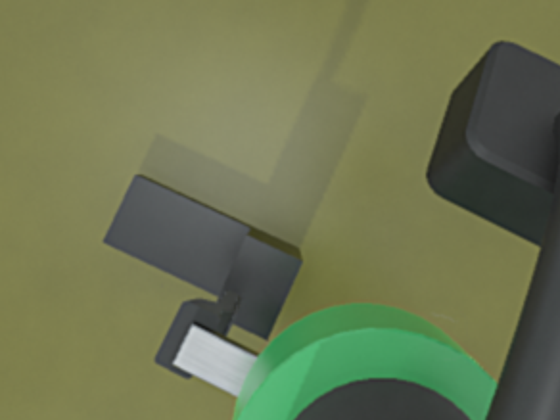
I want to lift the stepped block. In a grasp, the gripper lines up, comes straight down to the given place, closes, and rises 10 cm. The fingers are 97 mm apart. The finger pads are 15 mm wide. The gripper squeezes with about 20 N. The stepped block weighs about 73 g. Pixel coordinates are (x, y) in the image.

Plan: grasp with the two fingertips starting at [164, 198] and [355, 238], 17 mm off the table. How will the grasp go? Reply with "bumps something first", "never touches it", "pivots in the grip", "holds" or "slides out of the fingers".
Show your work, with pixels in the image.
Way in: clear.
The fingers overlap it by 30 mm from their tips.
They meet a corner or a slope.
That's too steep for friction to hold.
Answer: slides out of the fingers
